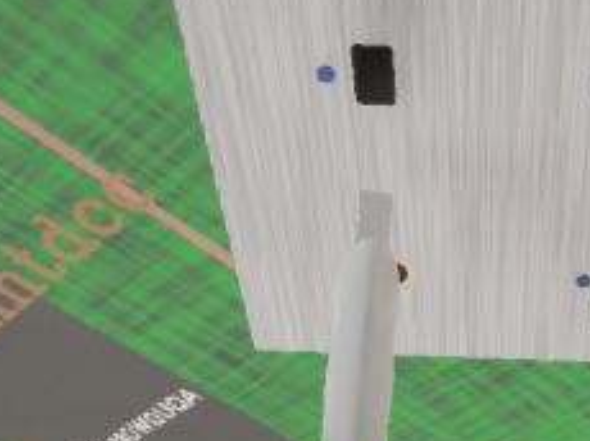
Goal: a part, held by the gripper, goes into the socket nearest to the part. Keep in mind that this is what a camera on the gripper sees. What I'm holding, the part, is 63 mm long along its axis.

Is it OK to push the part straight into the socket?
Not yet. Turn the part 9.0 degrees anticlockwise, as seen from its tail end. Shift the part 1.3 mm to the left and 9.0 mm nearer to the camera. Then push it straight in.

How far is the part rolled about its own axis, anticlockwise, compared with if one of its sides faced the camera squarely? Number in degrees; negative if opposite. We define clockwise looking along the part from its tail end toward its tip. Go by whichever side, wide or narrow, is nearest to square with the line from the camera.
-1.4
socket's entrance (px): [373, 75]
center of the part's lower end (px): [374, 213]
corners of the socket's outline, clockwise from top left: [349, 43], [392, 45], [396, 106], [355, 104]
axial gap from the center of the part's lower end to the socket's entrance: 10.7 mm
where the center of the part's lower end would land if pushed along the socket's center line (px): [380, 142]
